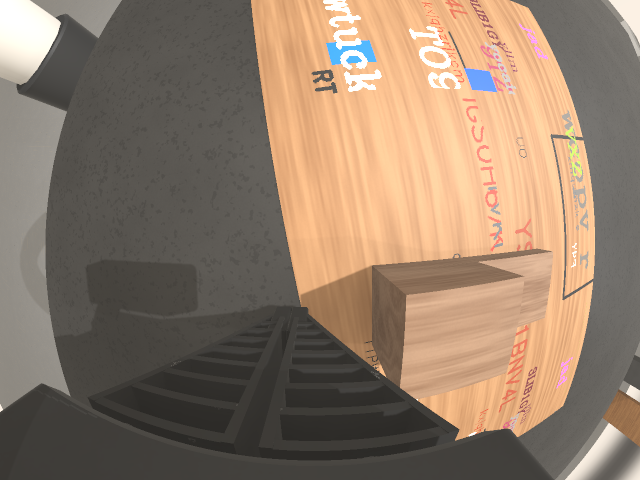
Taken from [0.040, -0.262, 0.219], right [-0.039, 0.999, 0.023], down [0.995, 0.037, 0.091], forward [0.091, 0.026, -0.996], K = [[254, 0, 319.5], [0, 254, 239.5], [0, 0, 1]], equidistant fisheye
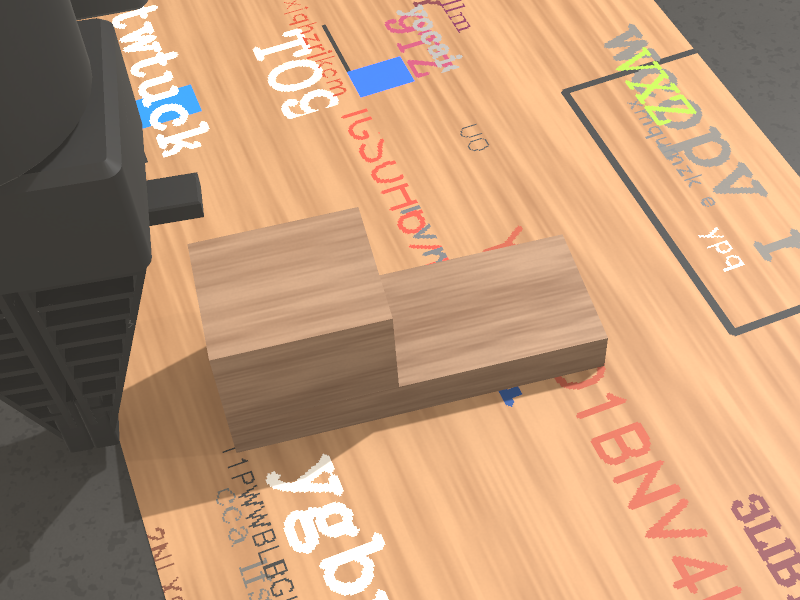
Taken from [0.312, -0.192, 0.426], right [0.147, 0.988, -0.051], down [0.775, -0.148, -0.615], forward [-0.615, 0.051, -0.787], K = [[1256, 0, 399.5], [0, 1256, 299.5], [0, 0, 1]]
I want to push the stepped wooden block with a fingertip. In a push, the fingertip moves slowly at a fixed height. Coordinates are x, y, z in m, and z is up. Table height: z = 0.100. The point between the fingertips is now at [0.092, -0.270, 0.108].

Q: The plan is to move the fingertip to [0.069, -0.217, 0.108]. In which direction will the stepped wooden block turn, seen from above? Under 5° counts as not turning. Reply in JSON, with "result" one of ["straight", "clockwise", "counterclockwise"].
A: {"result": "clockwise"}
